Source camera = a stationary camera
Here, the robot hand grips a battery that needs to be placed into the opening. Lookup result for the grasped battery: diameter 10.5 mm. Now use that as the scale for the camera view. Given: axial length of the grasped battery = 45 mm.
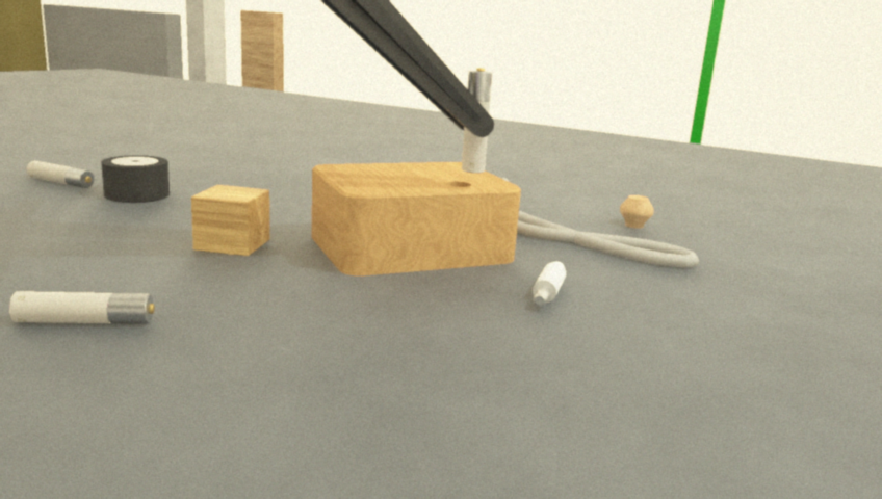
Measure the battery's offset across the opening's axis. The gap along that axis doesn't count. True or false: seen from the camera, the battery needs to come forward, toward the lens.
False
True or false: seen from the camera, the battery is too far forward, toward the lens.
True
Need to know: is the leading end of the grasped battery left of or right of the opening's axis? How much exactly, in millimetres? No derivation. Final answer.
5.7 mm right
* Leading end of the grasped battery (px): (472, 170)
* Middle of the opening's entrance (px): (459, 184)
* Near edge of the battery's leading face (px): (472, 173)
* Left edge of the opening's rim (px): (447, 183)
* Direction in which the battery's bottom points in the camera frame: [-0.06, 0.95, 0.30]
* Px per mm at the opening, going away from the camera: 0.5
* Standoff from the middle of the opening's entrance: 8.4 mm
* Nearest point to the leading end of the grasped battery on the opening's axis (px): (460, 166)
